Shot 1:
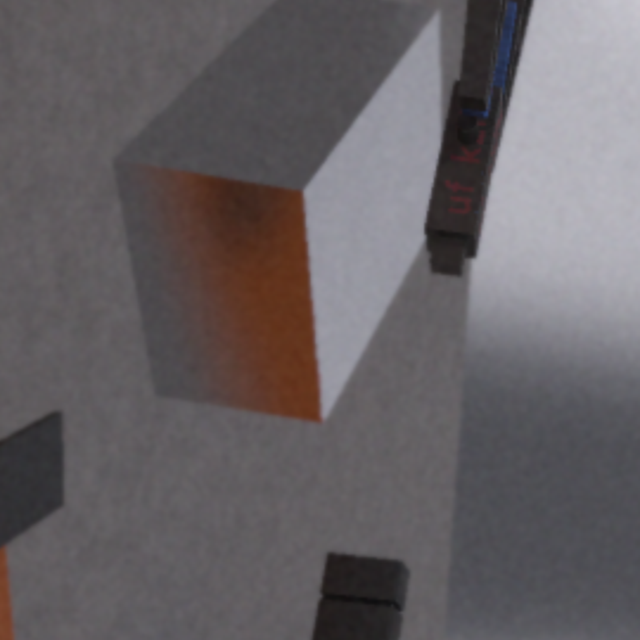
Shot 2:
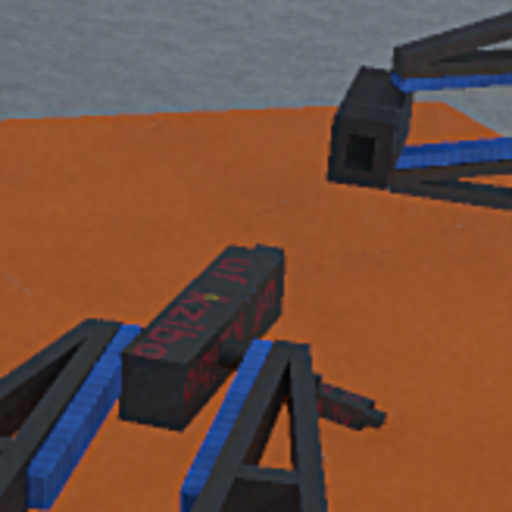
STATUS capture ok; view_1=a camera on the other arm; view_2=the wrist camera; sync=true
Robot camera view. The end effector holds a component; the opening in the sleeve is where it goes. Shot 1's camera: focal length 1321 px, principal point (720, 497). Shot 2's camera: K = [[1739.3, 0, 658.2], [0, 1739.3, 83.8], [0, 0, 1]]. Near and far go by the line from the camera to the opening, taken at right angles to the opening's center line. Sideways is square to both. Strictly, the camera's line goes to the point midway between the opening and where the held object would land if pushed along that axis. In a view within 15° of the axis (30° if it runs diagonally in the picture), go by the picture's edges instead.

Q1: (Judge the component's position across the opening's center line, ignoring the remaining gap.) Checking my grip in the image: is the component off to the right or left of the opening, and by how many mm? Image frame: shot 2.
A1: Left, 4.1 mm
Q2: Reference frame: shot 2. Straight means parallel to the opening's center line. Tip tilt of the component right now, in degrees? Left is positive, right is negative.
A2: -8.0°
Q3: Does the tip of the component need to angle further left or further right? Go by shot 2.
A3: Further left
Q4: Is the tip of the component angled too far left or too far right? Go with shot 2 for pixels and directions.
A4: Too far right
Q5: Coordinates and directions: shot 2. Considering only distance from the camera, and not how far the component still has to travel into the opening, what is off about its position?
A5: It is too close to the camera
